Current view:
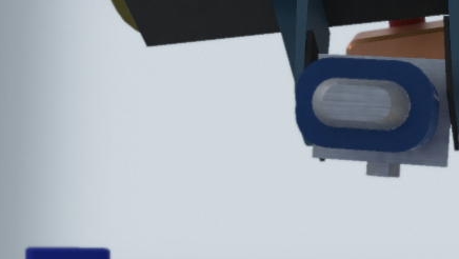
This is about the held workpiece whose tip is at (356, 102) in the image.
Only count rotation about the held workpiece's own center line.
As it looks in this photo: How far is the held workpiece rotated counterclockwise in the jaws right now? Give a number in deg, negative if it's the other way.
-8
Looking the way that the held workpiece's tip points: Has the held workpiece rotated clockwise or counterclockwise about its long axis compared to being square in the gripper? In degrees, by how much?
Counterclockwise, 8°
